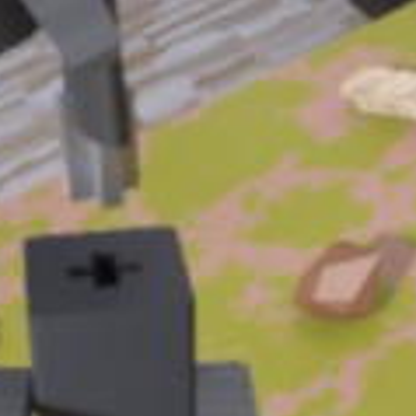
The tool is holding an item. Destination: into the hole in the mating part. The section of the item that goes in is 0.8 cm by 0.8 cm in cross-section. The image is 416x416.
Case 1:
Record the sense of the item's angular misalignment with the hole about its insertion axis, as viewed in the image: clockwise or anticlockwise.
anticlockwise
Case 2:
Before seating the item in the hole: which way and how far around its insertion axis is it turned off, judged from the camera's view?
counterclockwise 14°
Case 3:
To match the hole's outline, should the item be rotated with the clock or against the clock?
with
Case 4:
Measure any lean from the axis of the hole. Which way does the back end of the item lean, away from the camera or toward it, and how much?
Toward the camera, 5 degrees.
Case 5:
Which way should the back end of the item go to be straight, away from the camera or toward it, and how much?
Away from the camera, 5 degrees.
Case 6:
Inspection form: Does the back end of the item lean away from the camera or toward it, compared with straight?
The back end leans 5° toward the camera.
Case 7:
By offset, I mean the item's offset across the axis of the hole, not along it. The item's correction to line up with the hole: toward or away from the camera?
Away
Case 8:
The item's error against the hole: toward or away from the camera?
Toward
